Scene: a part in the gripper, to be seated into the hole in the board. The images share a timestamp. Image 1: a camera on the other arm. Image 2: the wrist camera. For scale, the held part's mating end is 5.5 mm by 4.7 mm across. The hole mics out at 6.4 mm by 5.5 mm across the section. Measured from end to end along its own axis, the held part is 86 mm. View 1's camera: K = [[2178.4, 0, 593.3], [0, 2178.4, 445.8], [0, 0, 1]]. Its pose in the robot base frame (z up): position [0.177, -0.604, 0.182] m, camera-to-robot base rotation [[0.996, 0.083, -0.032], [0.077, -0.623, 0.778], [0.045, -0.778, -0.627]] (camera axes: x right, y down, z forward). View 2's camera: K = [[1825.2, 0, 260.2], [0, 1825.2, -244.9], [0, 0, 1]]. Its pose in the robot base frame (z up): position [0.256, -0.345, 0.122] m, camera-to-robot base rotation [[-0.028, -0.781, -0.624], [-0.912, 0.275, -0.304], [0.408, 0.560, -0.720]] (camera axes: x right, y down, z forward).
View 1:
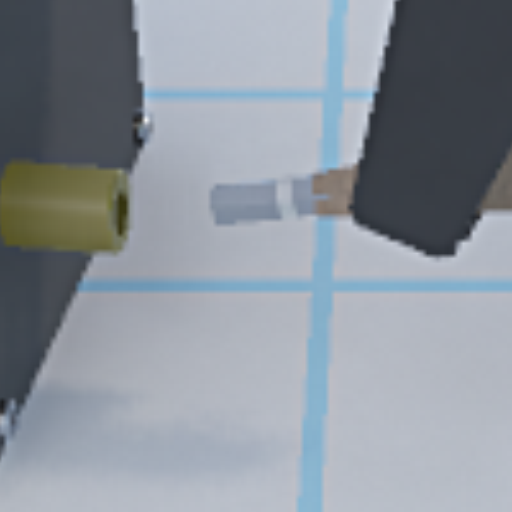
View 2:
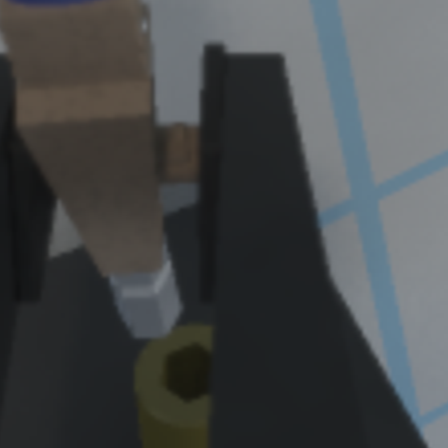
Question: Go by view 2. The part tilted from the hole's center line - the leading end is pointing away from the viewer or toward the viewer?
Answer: Away

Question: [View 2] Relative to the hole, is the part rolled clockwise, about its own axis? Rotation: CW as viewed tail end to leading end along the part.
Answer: Yes

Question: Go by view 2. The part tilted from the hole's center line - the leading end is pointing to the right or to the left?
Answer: Right

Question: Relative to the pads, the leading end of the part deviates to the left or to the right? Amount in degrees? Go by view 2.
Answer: Right, 4°
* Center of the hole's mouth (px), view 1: (121, 212)
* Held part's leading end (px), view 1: (214, 206)
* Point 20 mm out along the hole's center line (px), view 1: (277, 225)
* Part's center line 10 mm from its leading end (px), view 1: (291, 197)
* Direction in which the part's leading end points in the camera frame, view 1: [-0.99, 0.11, 0.04]
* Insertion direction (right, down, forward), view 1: [-1.00, -0.08, 0.03]
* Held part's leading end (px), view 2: (151, 313)
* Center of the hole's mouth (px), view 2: (191, 372)
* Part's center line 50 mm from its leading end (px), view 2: (67, 0)
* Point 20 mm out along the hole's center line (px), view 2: (179, 239)
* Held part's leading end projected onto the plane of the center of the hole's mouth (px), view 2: (159, 385)
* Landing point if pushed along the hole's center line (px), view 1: (127, 199)

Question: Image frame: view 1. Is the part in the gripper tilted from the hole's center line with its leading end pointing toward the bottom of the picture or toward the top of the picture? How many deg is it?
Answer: Down, 11°
